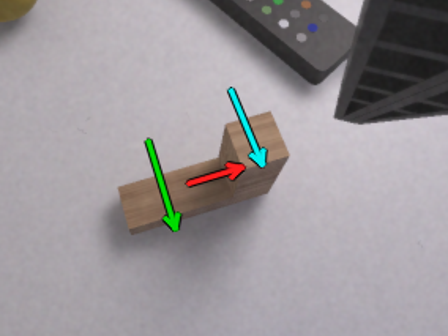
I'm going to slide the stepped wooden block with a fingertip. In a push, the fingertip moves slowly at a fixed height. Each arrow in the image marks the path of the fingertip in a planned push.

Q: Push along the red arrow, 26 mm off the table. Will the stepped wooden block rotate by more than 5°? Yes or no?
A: No
